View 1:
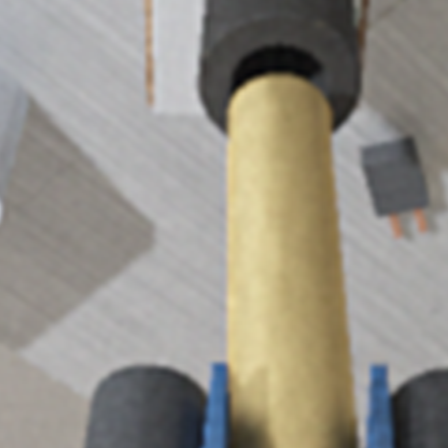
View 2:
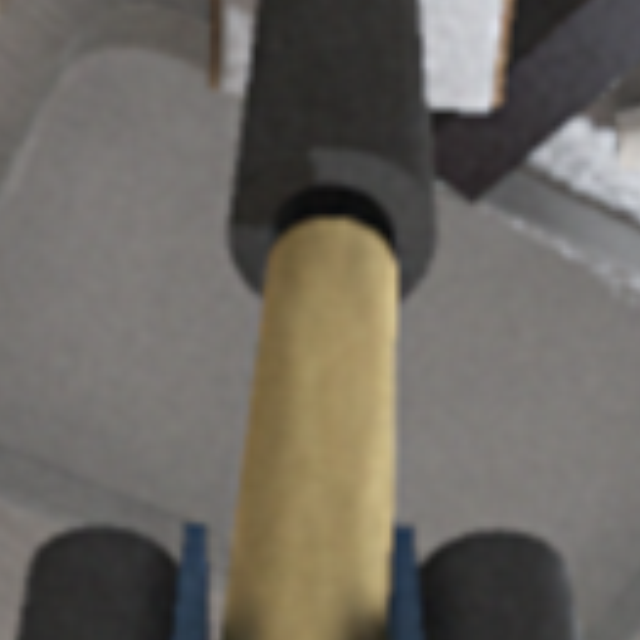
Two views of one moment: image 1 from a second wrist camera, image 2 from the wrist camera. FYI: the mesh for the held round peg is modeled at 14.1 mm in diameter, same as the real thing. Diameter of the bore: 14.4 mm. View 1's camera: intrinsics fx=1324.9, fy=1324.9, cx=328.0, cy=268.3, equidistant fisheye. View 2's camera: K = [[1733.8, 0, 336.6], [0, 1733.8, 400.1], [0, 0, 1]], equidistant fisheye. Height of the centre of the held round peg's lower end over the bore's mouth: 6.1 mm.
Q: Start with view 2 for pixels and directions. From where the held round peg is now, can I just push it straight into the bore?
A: Yes. It's lined up and straight, so guide it straight in.
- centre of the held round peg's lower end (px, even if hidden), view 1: (279, 110)
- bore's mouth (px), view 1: (279, 86)
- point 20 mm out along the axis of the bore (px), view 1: (279, 169)
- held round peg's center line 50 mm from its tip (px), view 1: (290, 374)
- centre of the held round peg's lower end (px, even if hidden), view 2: (331, 267)
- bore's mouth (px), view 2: (332, 238)
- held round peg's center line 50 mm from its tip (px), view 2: (310, 562)
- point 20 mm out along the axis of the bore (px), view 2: (329, 339)
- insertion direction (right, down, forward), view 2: [0.01, -0.60, 0.80]
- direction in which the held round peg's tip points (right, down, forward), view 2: [0.03, -0.57, 0.82]
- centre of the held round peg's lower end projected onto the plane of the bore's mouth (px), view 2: (332, 238)
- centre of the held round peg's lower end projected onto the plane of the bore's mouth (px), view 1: (279, 86)

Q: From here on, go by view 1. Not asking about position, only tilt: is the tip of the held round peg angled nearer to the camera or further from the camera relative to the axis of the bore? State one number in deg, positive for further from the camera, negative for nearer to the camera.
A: -2.0

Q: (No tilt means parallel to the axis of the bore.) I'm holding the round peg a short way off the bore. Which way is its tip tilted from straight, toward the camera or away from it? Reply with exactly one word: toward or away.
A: toward
